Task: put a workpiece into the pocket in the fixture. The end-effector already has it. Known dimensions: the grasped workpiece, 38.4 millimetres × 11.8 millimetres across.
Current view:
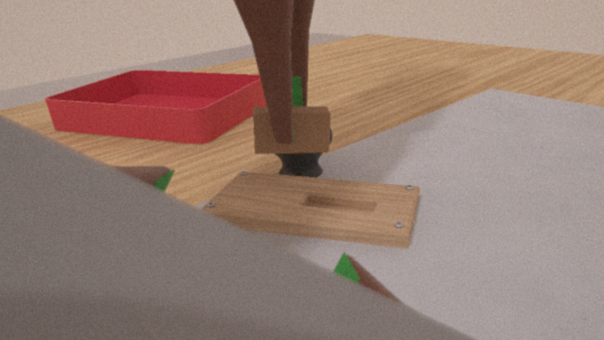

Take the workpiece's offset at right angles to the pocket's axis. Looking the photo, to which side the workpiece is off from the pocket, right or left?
Left

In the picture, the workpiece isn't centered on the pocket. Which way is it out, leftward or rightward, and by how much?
Leftward, 24.1 mm

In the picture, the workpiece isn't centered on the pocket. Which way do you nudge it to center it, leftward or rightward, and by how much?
Rightward, 24.1 mm

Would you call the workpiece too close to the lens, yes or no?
No

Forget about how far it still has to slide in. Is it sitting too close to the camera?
No

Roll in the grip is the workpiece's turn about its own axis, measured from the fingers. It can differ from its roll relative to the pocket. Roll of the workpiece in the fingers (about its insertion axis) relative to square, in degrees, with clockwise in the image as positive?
-24.1°

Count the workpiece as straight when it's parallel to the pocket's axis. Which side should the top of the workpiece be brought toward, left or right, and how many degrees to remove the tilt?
Left, 4.0°

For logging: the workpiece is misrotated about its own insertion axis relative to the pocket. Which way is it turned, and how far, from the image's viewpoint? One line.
counterclockwise 24.1 degrees

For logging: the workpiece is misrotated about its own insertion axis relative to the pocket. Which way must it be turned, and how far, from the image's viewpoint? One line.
clockwise 24.1 degrees

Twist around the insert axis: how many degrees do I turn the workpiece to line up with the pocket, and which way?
24.1°, clockwise
